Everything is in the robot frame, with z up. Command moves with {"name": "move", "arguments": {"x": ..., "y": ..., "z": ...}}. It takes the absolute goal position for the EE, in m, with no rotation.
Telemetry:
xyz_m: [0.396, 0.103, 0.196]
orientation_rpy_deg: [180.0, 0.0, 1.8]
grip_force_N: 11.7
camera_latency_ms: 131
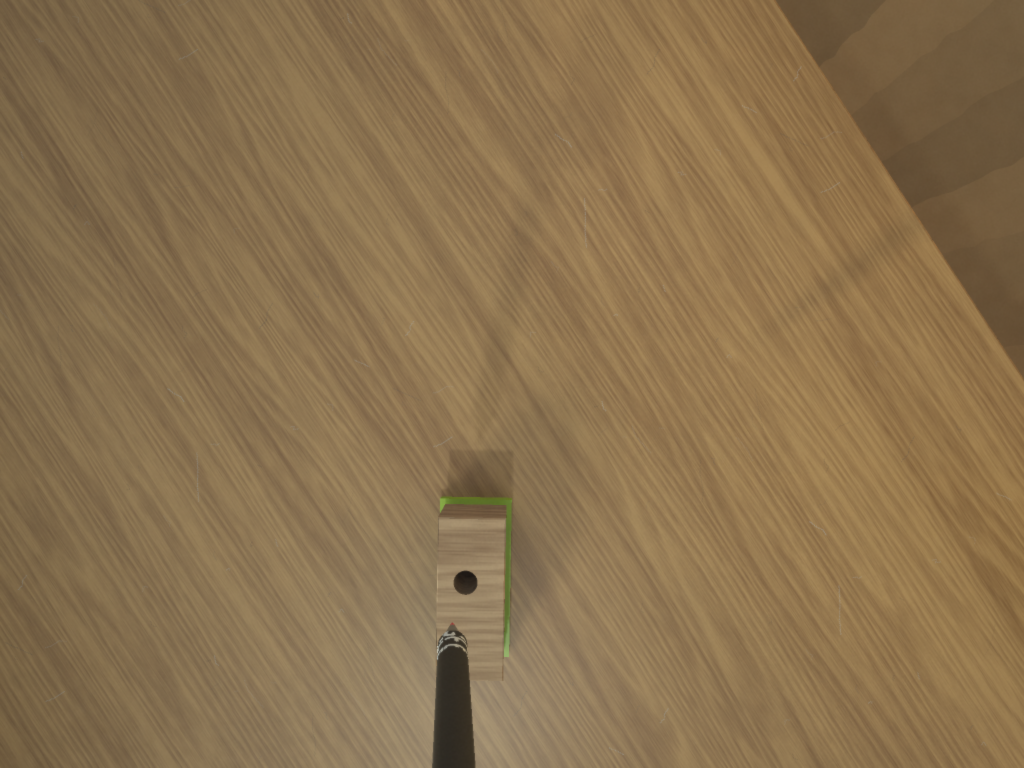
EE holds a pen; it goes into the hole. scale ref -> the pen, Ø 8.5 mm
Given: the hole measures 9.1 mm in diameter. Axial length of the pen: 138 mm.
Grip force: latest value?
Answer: 11.7 N
